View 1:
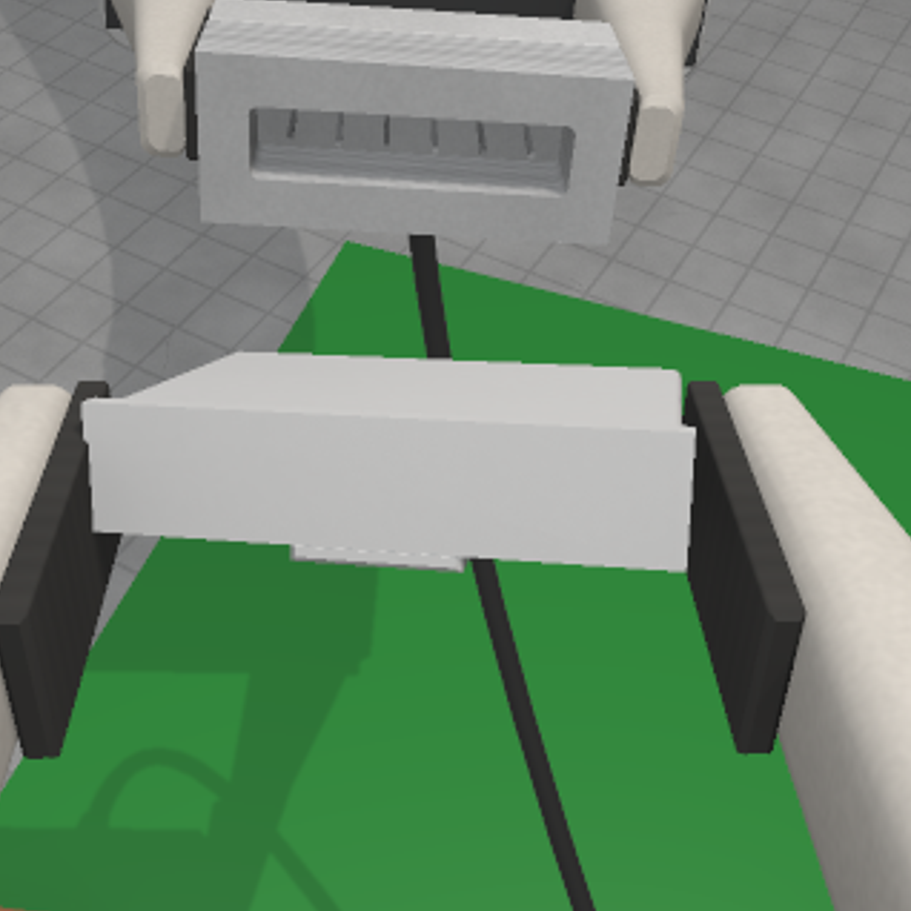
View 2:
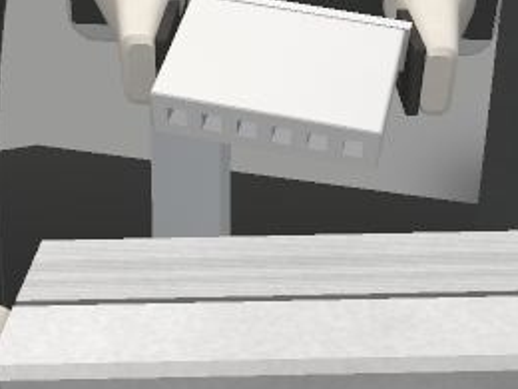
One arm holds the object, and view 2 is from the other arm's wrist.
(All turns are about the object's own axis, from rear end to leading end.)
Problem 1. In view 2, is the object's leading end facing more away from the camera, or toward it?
toward
